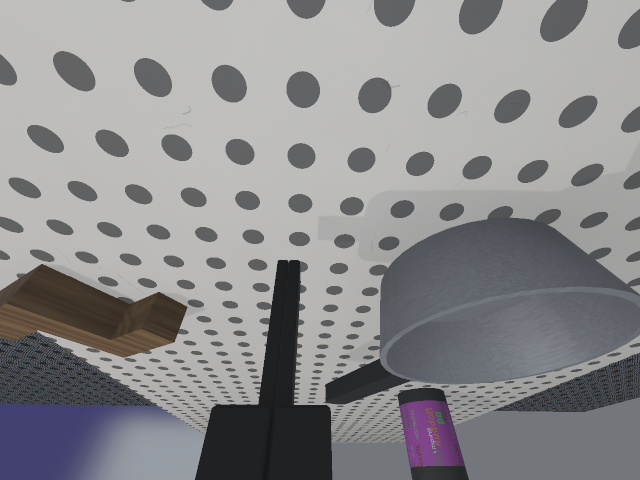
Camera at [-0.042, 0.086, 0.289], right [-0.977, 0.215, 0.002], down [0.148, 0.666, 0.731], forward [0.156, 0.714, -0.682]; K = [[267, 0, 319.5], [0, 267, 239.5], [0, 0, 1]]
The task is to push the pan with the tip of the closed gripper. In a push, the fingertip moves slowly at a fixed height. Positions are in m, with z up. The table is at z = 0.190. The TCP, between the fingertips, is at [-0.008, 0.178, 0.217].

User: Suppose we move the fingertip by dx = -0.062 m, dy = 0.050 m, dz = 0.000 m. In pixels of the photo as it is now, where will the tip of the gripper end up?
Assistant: [425, 309]

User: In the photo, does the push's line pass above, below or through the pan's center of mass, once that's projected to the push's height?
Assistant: Through it

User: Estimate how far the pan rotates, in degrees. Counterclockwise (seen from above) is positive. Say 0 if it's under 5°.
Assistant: 0

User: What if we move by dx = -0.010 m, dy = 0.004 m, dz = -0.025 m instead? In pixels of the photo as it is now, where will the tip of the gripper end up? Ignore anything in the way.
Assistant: [314, 233]
